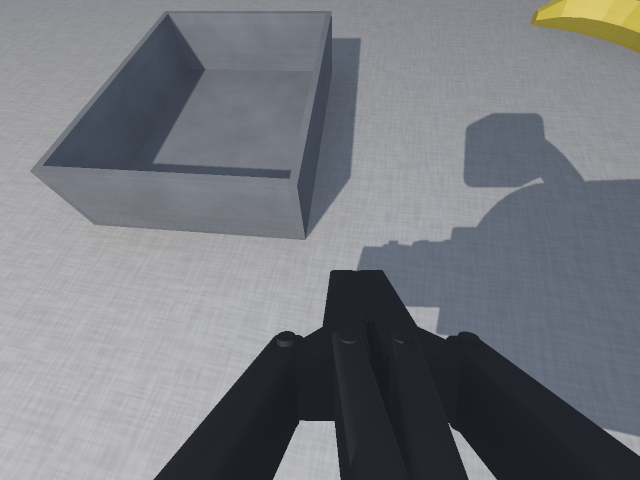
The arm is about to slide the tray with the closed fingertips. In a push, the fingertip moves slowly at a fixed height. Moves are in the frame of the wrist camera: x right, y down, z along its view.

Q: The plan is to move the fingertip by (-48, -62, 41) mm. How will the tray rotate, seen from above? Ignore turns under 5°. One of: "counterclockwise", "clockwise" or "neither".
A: neither
